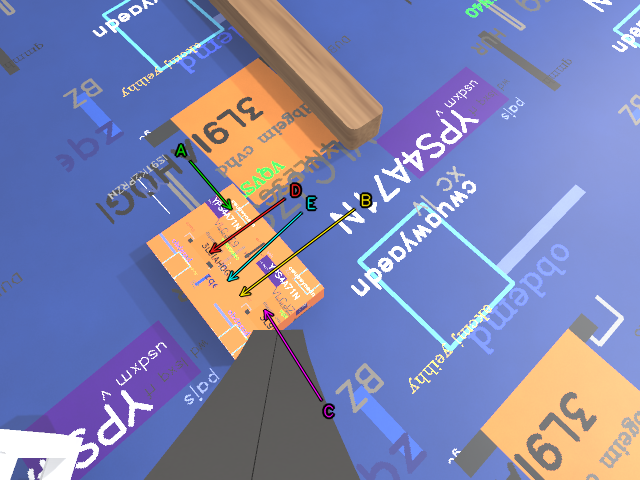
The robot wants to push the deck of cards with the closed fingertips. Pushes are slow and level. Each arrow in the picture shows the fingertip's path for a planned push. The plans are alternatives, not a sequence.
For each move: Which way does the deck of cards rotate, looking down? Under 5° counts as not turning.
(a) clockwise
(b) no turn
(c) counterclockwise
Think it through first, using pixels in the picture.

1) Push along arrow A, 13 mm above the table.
Center of mass: [235, 270]
Path: [190, 161] to [230, 208]
Looking along the push, its line passes 20 mm left of the center of mass.
Pushing on the left turns it clockwise.
Answer: a

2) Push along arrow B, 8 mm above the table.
Center of mass: [235, 270]
Path: [354, 209] to [241, 295]
Looking along the push, its line passes 14 mm left of the center of mass.
Pushing on the left turns it clockwise.
Answer: a
